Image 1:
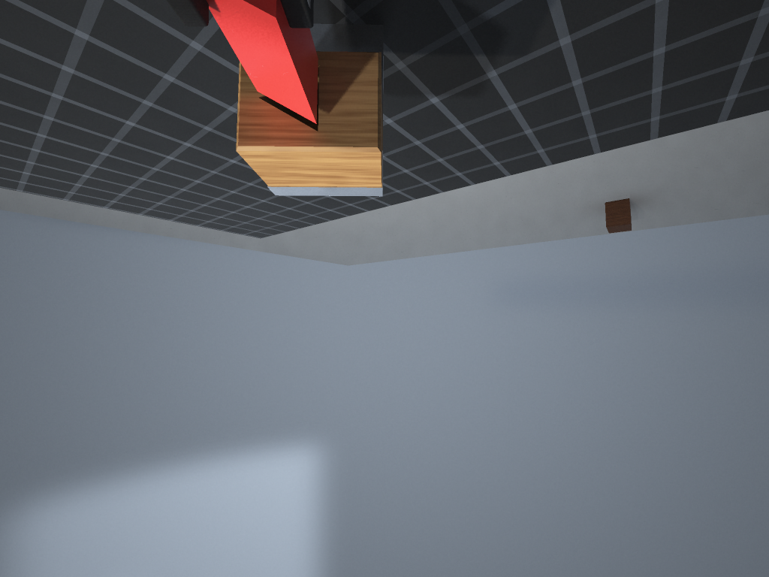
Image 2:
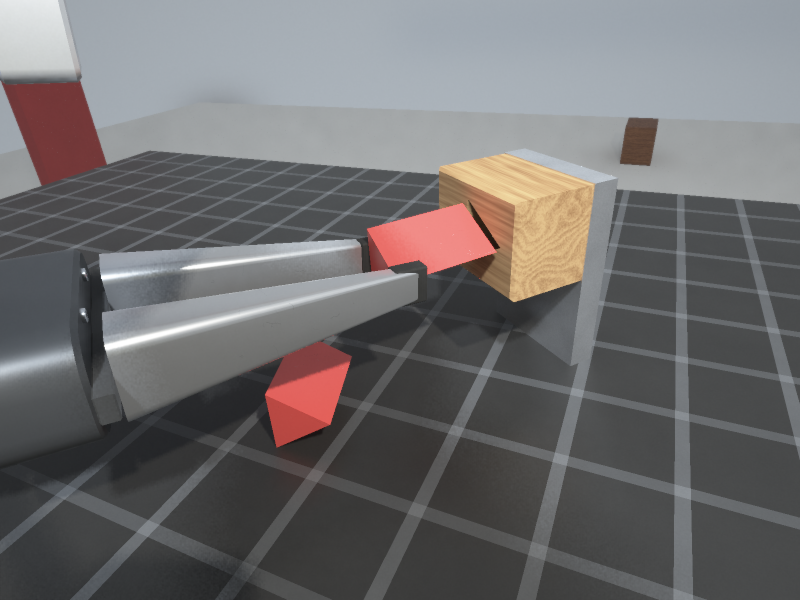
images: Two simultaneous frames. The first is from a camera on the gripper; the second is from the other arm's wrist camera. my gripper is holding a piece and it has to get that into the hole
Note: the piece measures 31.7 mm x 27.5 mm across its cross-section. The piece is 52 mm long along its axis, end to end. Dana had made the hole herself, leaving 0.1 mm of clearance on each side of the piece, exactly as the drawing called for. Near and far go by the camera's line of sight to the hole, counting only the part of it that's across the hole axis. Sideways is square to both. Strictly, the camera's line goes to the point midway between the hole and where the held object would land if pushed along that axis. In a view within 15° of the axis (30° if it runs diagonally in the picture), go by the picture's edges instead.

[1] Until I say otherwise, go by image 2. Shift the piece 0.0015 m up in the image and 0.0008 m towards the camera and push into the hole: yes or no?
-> Yes. It's already straight, so go ahead.
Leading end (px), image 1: (297, 91)
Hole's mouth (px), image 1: (298, 98)
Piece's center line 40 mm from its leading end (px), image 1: (262, 7)
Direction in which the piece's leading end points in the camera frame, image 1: [0.01, 0.10, 1.00]
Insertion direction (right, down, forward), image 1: [-0.01, 0.07, 1.00]
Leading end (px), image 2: (473, 239)
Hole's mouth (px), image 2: (477, 234)
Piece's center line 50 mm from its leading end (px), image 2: (382, 266)
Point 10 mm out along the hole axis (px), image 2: (460, 239)
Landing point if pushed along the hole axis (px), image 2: (477, 238)
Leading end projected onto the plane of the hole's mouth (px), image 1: (298, 94)
